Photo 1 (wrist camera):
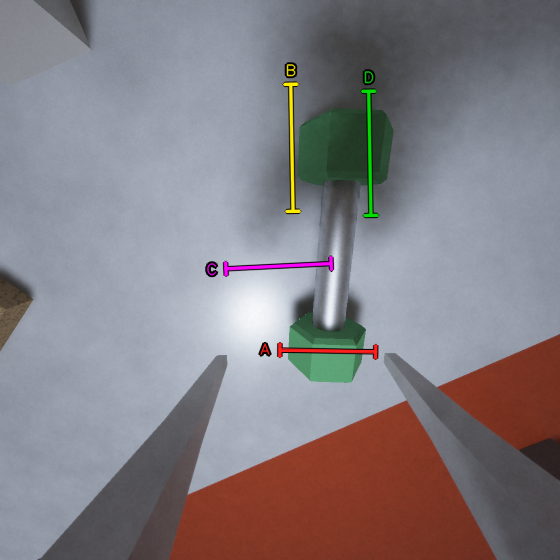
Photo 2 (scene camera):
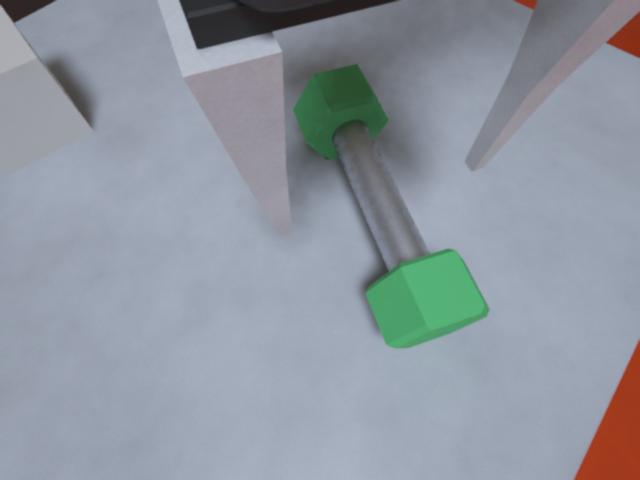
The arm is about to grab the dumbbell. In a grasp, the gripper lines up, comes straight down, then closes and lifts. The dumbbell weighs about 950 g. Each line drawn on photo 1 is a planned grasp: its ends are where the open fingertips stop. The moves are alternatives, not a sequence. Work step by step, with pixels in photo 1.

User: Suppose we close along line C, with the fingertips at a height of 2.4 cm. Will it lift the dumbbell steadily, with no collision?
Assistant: Open fingertips: [225, 268] and [331, 263]
Way in: a finger hits the dumbbell at [337, 263].
Answer: No

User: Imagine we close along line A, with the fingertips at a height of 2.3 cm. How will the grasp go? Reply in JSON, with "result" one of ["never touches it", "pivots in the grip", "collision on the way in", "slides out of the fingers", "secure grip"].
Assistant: Open fingertips: [279, 350] and [375, 351]
Way in: clear.
The fingers overlap it by 2.7 cm from their tips.
Width at the pads: 5.7 cm
Once gripped, the pads press on it head-on.
Weight: about 950 g
Center of mass: [334, 258], 7.4 cm horizontally from the middle of where it's gripped
That's more twist than the pads can resist.
Answer: {"result": "pivots in the grip"}
